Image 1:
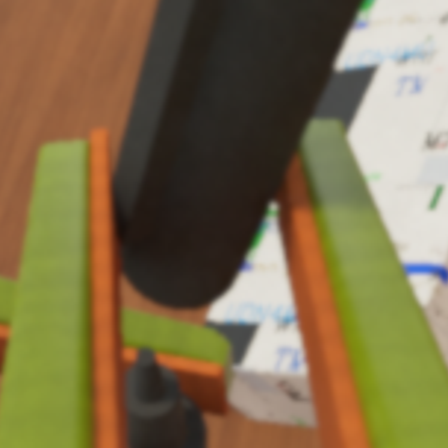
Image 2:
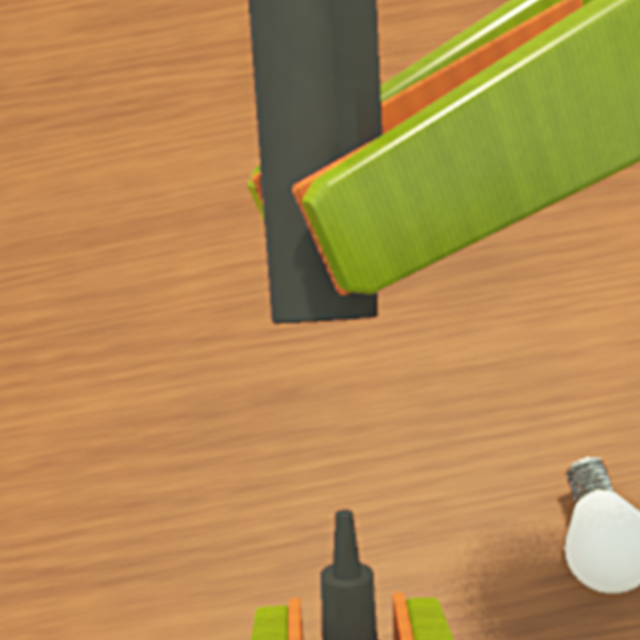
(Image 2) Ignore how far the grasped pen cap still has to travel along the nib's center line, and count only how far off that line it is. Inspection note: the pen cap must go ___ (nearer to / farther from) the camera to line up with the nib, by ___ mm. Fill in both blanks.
Nearer to, 3.8 mm
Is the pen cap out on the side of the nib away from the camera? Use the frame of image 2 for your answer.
Yes
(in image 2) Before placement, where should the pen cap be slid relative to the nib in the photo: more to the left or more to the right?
It should be slid more to the right.
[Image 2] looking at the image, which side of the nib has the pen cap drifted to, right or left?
left
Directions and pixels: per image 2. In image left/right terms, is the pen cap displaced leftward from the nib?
Yes
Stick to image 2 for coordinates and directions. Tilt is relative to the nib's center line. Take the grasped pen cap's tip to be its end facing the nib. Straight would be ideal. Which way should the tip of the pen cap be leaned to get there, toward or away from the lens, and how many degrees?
Away from the lens, 12°
